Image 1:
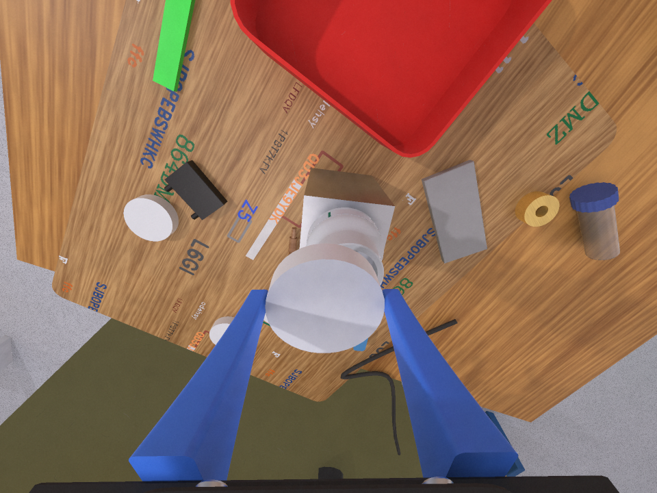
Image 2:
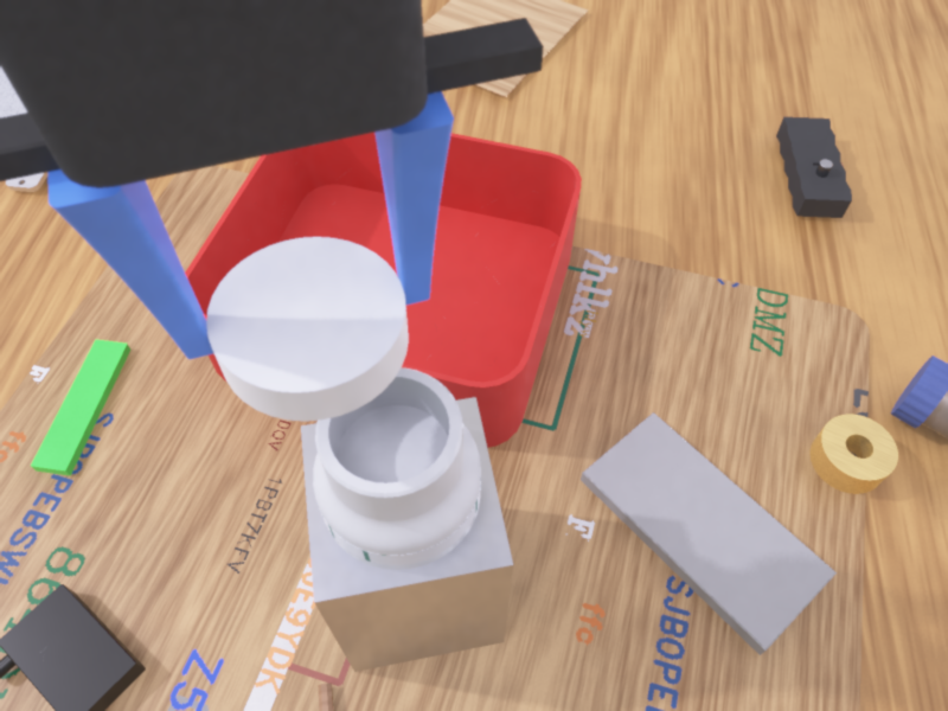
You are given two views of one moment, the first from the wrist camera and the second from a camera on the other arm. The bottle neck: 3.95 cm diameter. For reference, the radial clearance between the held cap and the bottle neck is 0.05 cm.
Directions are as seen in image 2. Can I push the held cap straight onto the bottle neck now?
No. Shift the held cap 12.8 mm right and 11.9 mm towards the camera. Then guide it straight on.
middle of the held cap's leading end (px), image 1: (324, 291)
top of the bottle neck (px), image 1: (347, 276)
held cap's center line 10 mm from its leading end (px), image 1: (325, 306)
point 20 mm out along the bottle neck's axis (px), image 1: (351, 299)
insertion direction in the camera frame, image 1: [-0.01, -0.46, 0.89]
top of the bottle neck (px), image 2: (389, 427)
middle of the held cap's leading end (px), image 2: (315, 341)
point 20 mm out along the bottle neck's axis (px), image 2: (381, 388)
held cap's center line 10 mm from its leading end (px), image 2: (308, 315)
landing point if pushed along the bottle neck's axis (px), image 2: (333, 402)
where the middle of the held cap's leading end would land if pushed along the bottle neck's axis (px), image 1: (324, 256)
